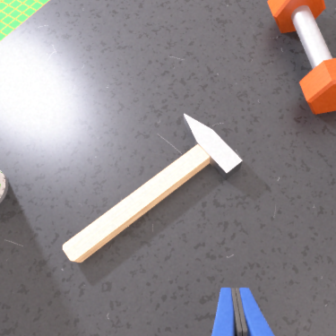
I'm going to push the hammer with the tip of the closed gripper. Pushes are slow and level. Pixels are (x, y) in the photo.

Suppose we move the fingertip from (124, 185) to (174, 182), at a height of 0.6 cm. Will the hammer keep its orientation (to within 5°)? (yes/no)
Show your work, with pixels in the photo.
In the photo, it goes mostly right.
The center of mass is at (205, 154).
The push's line passes below the center of mass.
Pushing right, below the center of mass, turns it counterclockwise.
Answer: no
